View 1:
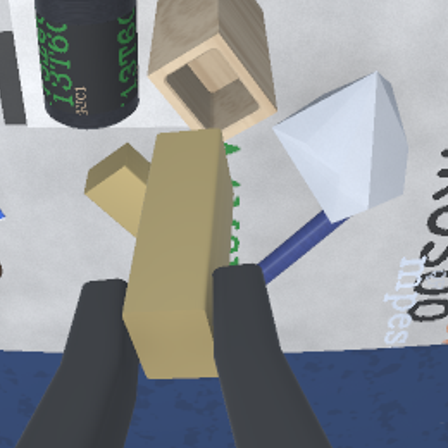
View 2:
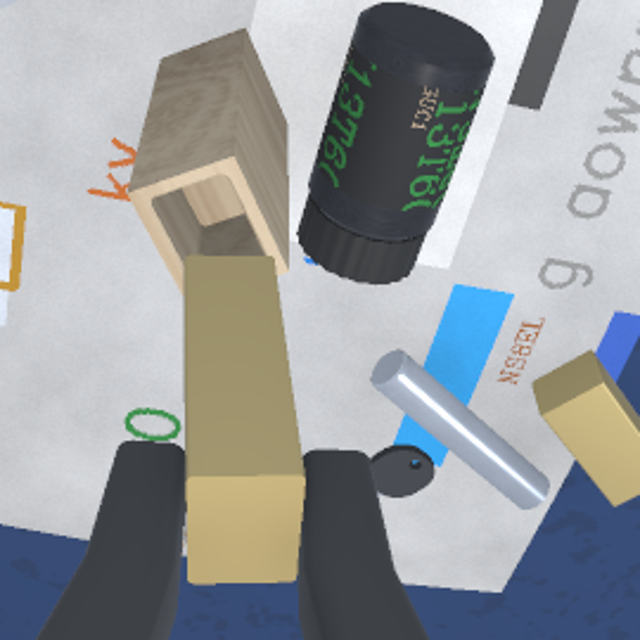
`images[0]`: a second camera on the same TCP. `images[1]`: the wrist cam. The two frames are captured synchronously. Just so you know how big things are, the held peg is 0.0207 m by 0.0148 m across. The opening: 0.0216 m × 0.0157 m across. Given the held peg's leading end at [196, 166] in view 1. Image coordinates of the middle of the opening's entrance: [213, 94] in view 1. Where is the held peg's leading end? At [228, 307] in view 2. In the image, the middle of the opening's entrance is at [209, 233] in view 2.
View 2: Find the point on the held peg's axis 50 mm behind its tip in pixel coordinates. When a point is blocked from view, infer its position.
[243, 525]
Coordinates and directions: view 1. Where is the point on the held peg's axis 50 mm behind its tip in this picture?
[174, 341]
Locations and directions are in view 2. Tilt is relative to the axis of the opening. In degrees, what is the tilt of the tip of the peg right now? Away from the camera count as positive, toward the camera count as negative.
+3°
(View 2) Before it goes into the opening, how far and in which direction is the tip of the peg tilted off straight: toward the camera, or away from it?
3° away from the camera
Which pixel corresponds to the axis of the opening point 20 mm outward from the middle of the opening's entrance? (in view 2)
[202, 296]
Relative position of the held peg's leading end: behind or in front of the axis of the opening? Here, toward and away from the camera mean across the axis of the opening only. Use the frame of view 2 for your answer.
In front
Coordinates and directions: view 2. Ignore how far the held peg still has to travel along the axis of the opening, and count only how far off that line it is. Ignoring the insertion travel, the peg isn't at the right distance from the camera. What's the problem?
It's too close to the camera.
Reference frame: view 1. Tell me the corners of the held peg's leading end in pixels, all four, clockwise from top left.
[155, 133], [220, 127], [234, 196], [173, 201]
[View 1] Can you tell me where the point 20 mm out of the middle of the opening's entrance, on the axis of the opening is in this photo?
[213, 139]
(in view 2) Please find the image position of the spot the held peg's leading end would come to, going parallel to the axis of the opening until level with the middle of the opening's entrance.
[234, 223]
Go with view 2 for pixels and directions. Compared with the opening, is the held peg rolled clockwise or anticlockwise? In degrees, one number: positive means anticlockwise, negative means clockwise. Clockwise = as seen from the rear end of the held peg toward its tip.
-25
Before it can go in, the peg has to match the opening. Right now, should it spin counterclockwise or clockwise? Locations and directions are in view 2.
counterclockwise
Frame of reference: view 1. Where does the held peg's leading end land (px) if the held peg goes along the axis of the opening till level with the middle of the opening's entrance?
[197, 105]
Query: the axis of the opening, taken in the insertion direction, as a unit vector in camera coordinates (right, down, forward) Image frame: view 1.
[-0.02, -0.53, 0.85]
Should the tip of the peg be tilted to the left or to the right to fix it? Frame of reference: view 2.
The tip should be tilted to the right.
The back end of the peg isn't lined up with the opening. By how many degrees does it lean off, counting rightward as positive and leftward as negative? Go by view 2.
+4°
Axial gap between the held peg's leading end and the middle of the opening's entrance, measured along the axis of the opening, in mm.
26.1 mm
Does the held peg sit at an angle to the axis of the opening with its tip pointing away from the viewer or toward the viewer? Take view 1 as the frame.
Toward
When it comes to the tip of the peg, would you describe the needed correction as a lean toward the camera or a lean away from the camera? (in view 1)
Away
